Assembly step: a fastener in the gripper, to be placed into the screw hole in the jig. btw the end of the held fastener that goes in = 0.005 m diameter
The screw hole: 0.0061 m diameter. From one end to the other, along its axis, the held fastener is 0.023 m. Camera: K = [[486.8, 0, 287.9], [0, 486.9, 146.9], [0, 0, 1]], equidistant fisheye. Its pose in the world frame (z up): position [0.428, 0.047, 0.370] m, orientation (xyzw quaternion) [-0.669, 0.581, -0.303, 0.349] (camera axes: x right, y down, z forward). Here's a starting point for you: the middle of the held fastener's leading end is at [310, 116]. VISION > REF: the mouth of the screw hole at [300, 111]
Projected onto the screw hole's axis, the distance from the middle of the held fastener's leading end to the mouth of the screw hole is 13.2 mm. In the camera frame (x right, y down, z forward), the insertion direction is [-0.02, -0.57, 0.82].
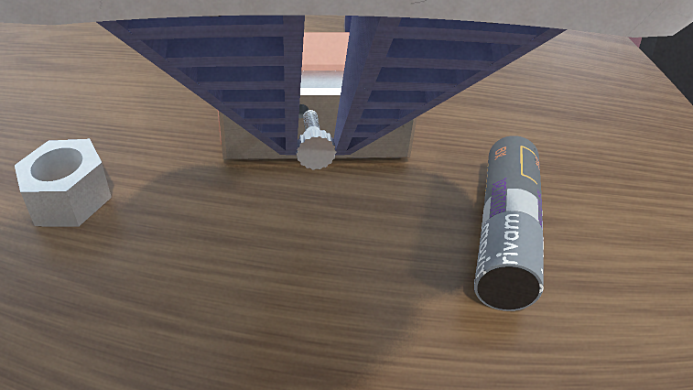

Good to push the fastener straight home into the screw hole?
No. Move the fastener 3.2 mm left and 5.6 mm farther from the camera. Then push it straight in.

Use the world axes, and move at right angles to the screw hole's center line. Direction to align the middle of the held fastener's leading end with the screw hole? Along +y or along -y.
+y

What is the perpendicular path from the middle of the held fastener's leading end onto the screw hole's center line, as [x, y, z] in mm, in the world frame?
[-0.4, 2.6, -5.9]

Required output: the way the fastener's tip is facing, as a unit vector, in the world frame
[0.98, 0.18, -0.04]

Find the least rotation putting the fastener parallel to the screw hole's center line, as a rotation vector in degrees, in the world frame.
[0, -2, -1]

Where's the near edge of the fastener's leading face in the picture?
[309, 109]

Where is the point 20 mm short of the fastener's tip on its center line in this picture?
[315, 148]

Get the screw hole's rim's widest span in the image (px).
17 px

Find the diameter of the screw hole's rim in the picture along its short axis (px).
14 px

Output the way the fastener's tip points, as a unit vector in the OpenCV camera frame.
[-0.04, -0.54, 0.84]

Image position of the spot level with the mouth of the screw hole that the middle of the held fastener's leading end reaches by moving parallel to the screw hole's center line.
[308, 97]

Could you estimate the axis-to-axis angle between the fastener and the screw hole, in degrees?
2.5°
